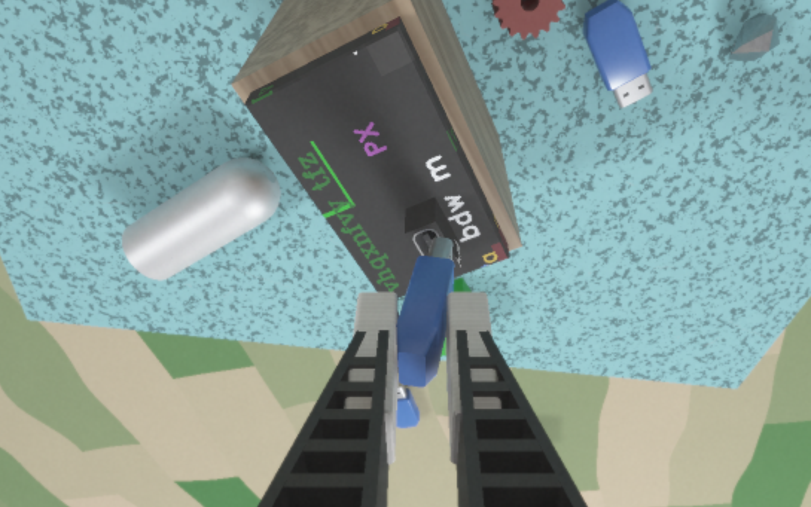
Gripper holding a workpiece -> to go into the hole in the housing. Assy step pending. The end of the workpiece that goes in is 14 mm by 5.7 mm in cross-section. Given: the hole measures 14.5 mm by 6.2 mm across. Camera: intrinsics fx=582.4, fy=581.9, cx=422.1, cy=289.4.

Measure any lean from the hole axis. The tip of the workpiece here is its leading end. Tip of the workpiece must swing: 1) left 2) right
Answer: 1

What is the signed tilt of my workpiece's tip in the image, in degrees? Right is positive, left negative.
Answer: 11.0°

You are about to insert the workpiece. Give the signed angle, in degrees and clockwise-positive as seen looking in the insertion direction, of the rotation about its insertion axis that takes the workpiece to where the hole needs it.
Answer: -25.5°

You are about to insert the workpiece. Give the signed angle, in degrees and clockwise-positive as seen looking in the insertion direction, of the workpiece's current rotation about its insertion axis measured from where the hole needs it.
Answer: +25.5°

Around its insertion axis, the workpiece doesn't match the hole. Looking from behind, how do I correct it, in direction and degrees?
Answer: Counter-clockwise by 25.5°

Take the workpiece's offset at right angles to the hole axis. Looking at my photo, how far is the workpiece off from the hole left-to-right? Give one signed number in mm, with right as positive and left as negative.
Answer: +2.3 mm

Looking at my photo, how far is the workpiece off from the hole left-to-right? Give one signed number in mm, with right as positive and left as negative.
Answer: +2.3 mm

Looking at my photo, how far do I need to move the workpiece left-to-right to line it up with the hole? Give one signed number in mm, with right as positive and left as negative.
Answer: -2.3 mm

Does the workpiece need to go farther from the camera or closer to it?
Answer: Farther from the camera, by 3.1 mm.
